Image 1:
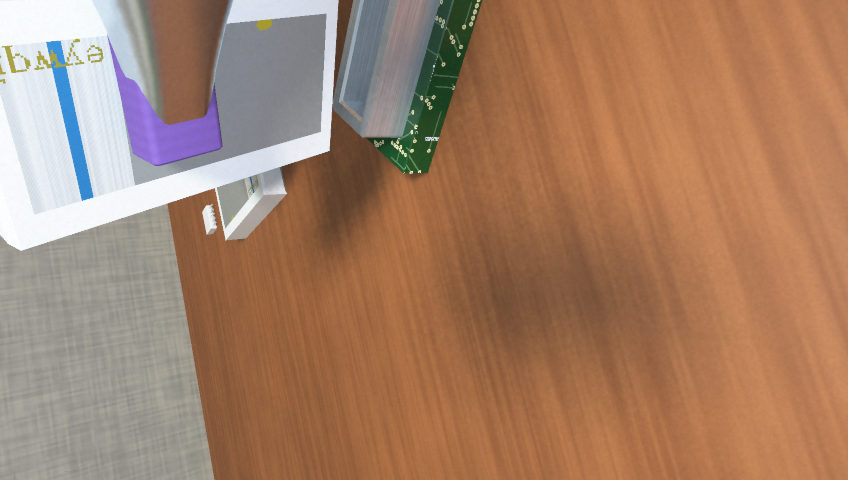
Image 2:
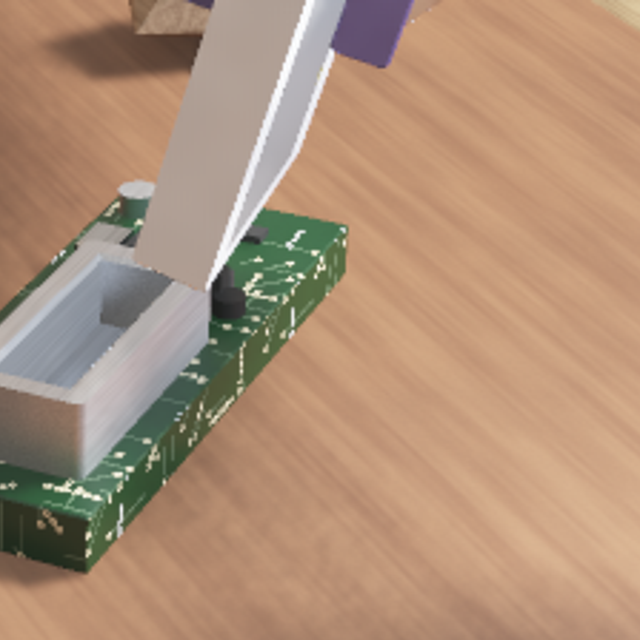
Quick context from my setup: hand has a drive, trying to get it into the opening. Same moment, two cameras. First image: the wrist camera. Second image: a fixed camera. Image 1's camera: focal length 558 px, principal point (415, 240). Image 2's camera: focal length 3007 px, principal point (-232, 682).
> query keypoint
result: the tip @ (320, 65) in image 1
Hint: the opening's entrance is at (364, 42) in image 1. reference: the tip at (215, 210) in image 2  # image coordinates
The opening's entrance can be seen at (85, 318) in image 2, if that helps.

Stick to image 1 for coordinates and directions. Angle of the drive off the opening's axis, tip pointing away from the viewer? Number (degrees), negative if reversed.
14
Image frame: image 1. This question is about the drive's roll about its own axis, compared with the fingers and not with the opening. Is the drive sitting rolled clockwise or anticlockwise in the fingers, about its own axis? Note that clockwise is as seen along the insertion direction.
clockwise
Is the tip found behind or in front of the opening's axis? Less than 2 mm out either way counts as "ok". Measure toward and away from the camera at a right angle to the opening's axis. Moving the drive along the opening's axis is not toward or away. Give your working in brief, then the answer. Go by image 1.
Image 1: tip at (320, 65), opening at (364, 42)
Image 2: tip at (215, 210), opening at (85, 318)
Let g be the gap along the axis, d the offset away from image 1's camera, and s the offset downward in image 1
s ≈ 7.7 mm
In image 1 it looks 11.2 mm out along the axis: 0.86 g + 0.51 d - 0.01 s = 11.2
In image 2 it looks 21.2 mm across the axis (right is positive): -0.99 d - 0.14 s = 21.2
Solving: g = 26.5 mm, d = -22.5 mm
Final answer: in front
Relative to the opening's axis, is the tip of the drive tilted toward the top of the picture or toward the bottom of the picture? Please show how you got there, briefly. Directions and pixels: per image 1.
Tip at (320, 65)
50 mm back along its center line: (137, 99)
If it were straight, that would be at (111, 46)
The difference has a component of 47.5 px toward the bottom of the picture
At about 4.92 px/mm, that's 47.5 / 4.92 = 9.7 mm
Its tail end leans asin(9.7 / 50) = 11° that way, so its tip points toward the top of the picture
Final answer: up
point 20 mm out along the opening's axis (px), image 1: (307, 35)
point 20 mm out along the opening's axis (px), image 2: (87, 216)
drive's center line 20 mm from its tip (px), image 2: (246, 117)
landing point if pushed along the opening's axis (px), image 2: (208, 348)
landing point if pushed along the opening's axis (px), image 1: (402, 73)
